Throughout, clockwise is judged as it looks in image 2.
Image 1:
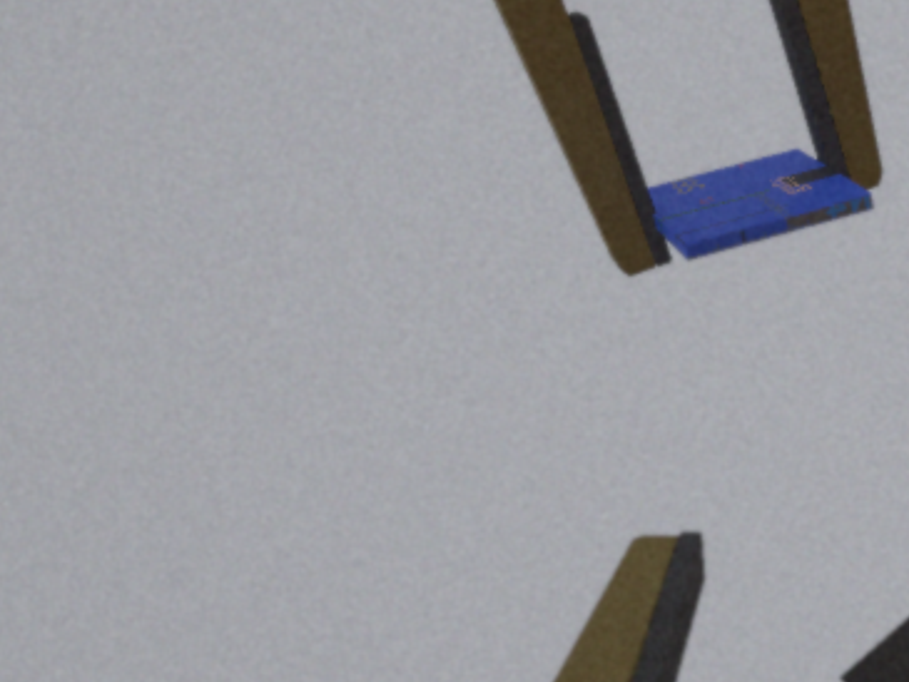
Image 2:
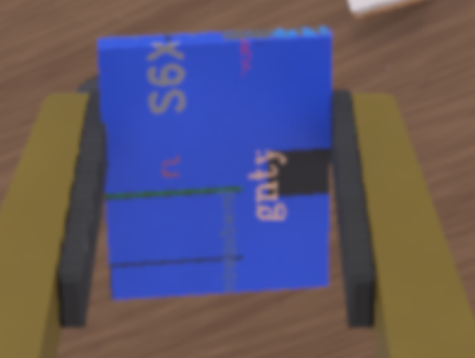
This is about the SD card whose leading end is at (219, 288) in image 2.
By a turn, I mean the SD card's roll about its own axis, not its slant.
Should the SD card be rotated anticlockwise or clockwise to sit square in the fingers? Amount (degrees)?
4.9 degrees clockwise

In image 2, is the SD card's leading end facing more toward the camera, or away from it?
Away

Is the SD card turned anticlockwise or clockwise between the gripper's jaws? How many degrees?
4.9 degrees anticlockwise
